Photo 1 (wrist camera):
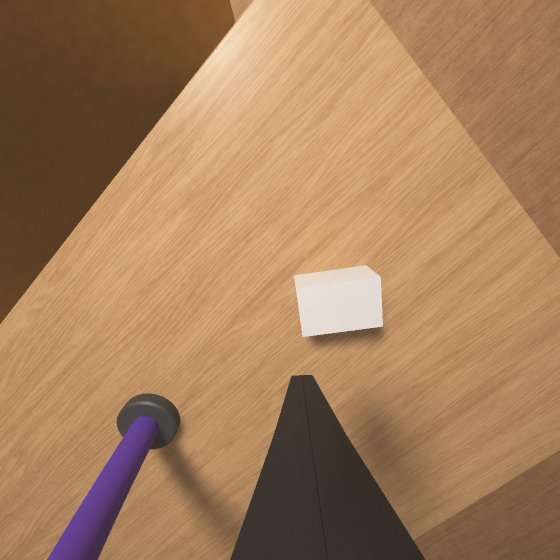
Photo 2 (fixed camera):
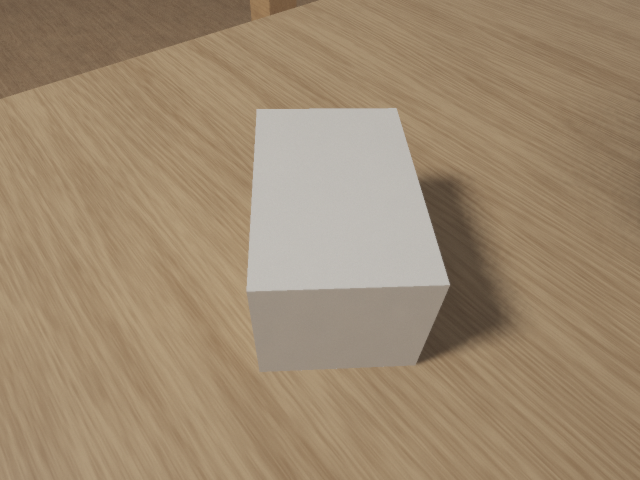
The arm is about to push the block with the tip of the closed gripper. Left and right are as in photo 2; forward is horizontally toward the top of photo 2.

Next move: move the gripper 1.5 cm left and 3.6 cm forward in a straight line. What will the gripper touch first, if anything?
Nothing
